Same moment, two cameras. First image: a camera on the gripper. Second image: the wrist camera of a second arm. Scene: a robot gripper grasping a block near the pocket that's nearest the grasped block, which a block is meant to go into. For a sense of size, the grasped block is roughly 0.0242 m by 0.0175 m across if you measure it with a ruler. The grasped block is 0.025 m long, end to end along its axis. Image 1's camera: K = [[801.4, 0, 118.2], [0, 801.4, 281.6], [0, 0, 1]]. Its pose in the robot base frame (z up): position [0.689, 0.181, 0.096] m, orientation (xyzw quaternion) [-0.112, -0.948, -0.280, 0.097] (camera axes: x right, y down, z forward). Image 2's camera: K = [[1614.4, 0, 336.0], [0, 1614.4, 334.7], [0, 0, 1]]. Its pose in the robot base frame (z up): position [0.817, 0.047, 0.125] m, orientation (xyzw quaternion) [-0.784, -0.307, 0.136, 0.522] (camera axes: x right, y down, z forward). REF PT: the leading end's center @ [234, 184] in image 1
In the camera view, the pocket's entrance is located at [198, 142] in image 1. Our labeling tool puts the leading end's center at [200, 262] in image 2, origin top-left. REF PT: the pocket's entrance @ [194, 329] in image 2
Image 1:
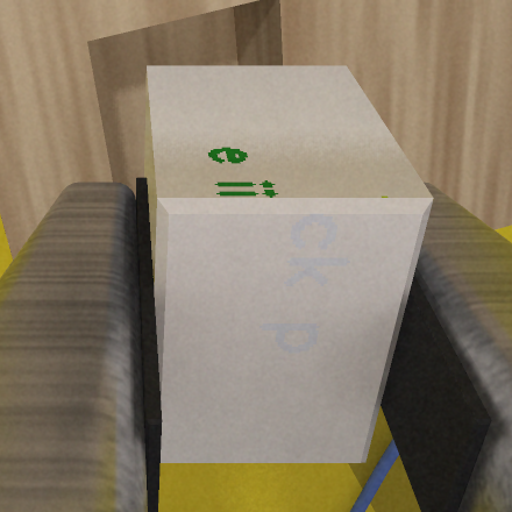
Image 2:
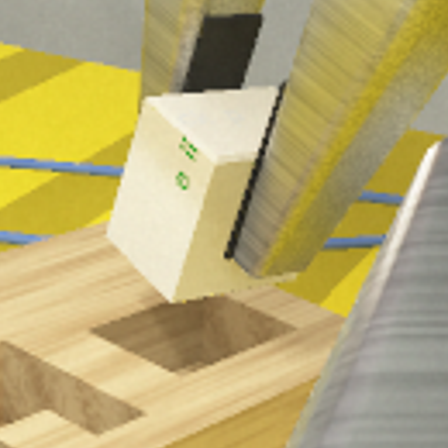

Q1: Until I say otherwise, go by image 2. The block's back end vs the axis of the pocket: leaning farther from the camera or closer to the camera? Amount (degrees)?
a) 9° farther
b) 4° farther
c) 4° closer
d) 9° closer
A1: d

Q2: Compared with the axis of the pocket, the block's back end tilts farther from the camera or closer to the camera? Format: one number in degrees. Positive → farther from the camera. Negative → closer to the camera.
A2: -9

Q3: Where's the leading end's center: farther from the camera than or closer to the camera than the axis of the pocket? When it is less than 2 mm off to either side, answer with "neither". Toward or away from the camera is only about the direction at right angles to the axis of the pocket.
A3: neither

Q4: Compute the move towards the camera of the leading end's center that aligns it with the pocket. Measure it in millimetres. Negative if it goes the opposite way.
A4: -0.5

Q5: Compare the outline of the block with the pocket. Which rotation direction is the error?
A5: Clockwise

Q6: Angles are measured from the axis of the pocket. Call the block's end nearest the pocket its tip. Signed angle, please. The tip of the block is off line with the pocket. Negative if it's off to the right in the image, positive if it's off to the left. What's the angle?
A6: 12°

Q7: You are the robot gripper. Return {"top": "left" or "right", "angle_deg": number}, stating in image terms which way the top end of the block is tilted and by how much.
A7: {"top": "right", "angle_deg": 12}
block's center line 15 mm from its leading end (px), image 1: [255, 272]
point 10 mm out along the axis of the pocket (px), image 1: [232, 179]
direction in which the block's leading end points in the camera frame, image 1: [0.00, -0.57, 0.82]
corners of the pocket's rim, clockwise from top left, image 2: [85, 330], [206, 287], [299, 328], [181, 377]
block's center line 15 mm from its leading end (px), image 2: [227, 179]
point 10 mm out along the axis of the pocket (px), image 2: [199, 270]
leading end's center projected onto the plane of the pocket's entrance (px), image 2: [195, 330]
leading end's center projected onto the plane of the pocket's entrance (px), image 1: [195, 140]
